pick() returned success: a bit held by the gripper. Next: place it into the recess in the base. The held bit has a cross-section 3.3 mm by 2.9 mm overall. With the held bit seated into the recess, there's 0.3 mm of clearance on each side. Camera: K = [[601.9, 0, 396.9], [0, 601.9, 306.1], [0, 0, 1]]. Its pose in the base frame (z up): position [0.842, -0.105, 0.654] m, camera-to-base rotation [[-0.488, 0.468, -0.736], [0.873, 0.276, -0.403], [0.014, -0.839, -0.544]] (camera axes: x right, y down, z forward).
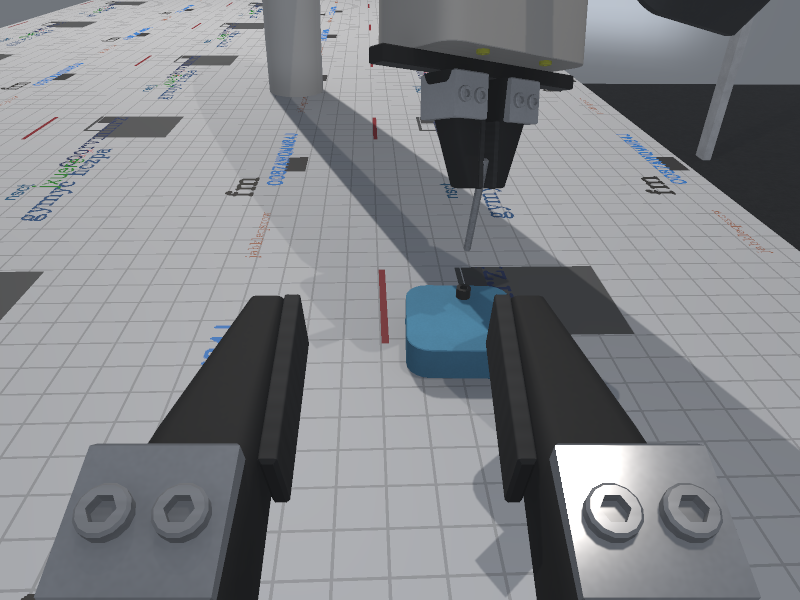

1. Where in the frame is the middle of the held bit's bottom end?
[466, 249]
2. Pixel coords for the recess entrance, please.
[463, 287]
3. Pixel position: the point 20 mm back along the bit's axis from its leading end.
[474, 213]
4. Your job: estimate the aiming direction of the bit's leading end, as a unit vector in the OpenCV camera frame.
[-0.07, 0.71, 0.70]
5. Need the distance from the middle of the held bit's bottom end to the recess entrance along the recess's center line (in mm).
21
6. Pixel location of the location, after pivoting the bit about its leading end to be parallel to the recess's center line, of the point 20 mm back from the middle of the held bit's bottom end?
[470, 208]
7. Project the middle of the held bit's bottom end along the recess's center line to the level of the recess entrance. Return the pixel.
[463, 288]
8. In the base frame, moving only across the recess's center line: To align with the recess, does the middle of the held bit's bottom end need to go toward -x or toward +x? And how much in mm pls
1 mm -x
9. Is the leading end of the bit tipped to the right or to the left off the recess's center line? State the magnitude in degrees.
5 degrees left
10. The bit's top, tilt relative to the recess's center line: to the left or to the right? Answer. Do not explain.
right
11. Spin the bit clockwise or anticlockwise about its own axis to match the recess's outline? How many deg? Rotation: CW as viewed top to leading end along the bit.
Hard to tell from this view: somewhere between 69 degrees clockwise and 5 degrees clockwise. A closer look or another angle would help.
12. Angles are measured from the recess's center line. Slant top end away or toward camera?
away
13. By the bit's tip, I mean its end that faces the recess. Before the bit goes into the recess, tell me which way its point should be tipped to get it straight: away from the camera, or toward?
Toward
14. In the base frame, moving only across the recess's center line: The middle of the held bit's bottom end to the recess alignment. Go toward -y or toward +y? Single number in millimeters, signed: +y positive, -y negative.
0
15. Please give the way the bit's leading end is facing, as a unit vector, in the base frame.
[-0.15, -0.15, -0.98]
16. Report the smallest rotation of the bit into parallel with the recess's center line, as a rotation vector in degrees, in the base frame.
[9, -9, 0]
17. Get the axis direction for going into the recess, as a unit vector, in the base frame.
[0.00, 0.00, -1.00]
